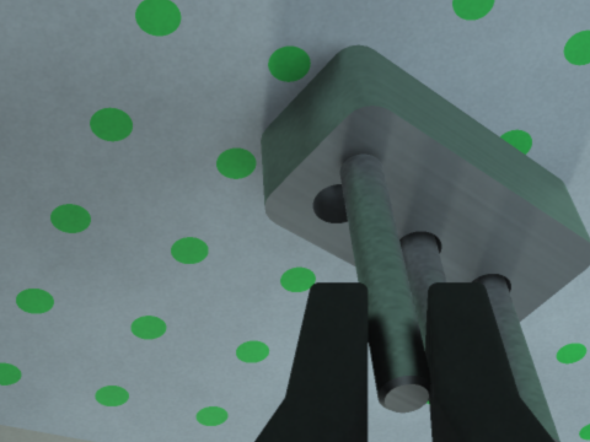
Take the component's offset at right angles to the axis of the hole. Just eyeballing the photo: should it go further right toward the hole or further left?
It should go further left.
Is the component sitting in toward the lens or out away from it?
in
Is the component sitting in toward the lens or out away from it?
in
